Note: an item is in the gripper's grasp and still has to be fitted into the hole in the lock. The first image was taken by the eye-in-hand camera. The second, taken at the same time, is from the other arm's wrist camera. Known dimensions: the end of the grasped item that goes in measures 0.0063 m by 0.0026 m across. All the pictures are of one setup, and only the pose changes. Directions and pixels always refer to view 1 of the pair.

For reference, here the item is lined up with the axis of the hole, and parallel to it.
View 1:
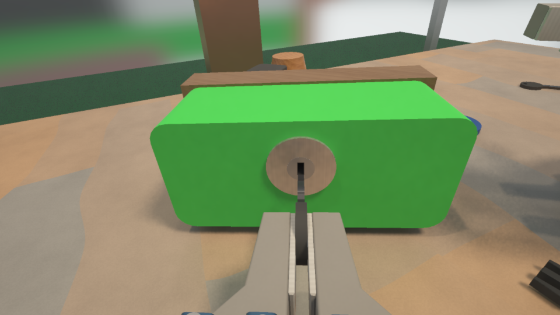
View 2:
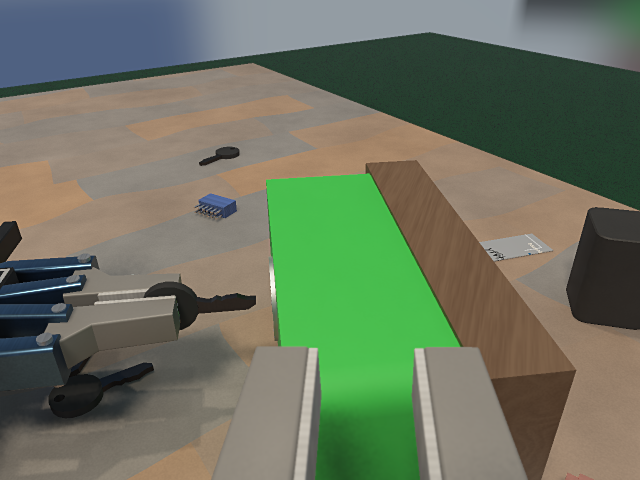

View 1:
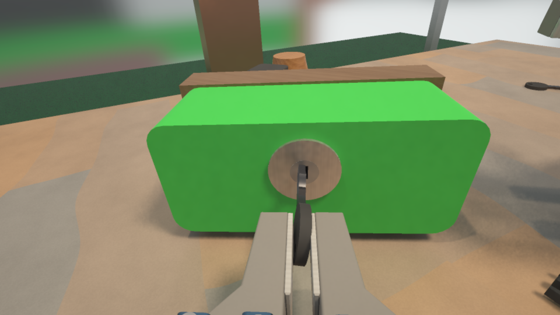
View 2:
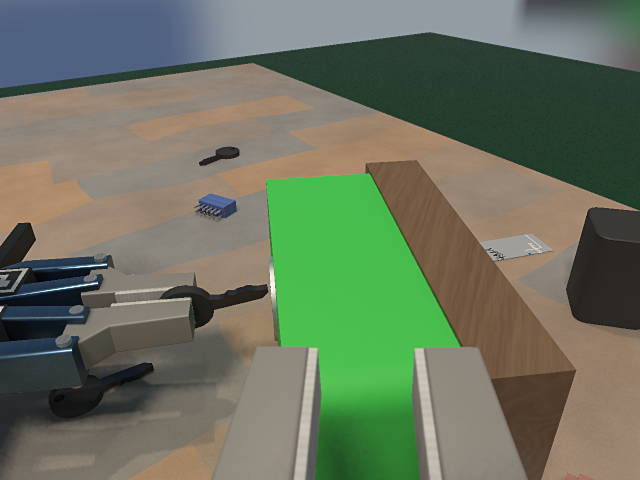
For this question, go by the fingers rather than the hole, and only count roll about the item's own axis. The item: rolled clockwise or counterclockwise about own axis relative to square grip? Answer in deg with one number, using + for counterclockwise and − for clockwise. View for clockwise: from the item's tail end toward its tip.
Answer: -10
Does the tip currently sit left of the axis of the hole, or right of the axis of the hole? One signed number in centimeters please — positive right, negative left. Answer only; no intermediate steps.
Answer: -0.11
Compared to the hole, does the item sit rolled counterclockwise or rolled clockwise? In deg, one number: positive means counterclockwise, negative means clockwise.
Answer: -10

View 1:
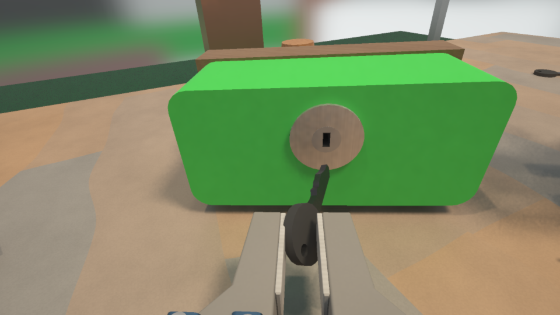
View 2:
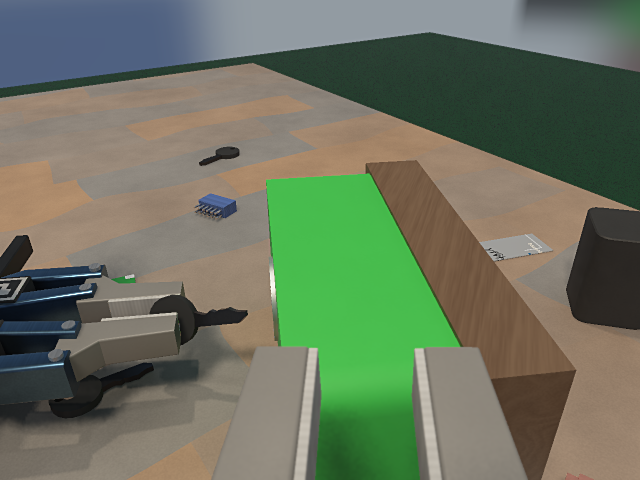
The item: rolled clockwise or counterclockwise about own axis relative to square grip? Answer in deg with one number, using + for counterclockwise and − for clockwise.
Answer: 29
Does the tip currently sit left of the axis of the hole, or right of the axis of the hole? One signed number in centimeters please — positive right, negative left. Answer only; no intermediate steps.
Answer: -0.22
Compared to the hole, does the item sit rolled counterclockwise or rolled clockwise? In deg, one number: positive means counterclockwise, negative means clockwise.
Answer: 27

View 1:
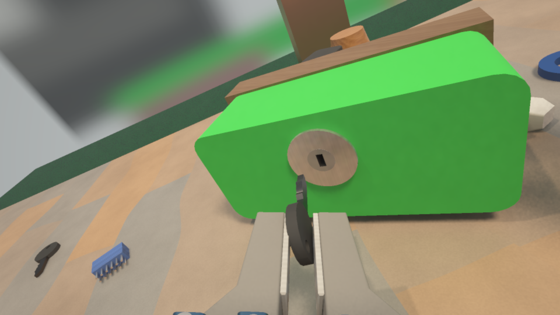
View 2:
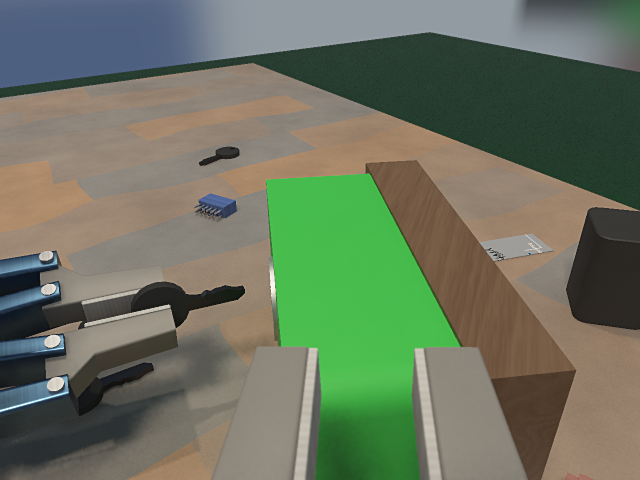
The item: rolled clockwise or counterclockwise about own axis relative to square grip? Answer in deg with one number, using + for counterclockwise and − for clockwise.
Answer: 20
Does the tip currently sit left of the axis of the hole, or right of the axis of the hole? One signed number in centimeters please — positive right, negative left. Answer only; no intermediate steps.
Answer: -0.59
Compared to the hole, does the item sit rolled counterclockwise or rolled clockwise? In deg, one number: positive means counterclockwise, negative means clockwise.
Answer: 1

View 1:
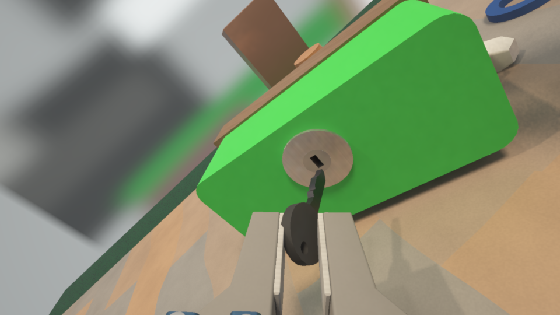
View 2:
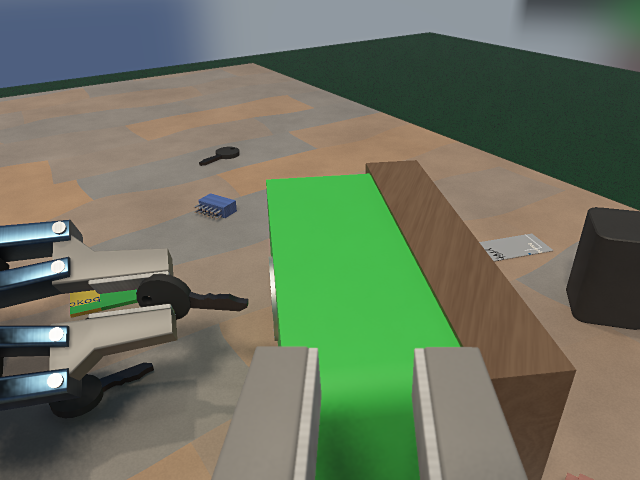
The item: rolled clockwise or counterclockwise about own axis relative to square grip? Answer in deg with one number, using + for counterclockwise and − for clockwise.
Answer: 32
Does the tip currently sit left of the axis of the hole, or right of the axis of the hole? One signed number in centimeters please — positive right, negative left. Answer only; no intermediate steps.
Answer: 0.14
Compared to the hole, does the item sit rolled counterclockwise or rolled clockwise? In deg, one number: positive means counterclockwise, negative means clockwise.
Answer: -6

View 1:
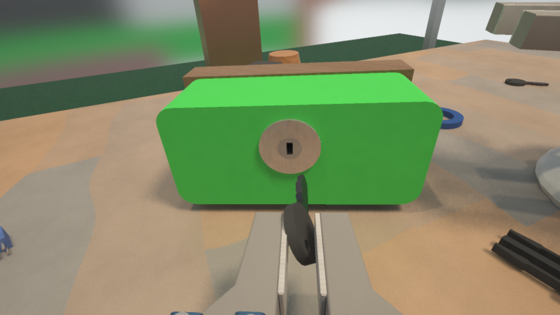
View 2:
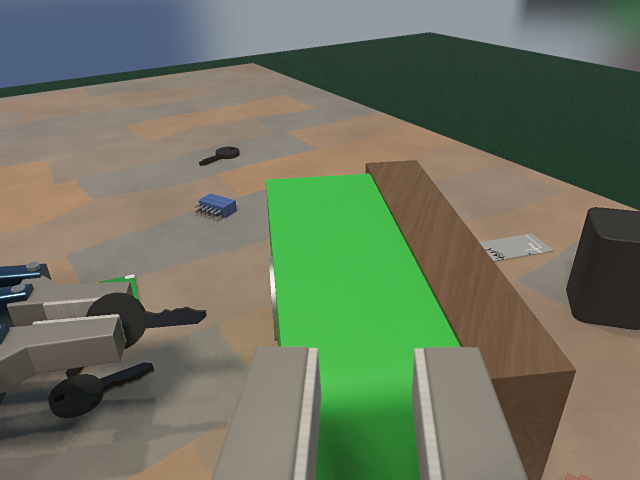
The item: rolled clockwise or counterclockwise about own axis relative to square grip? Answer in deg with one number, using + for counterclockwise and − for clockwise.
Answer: 25
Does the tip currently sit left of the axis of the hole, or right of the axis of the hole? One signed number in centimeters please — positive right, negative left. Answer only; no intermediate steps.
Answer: 0.55
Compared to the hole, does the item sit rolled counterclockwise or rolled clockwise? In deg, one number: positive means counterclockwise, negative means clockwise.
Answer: 25
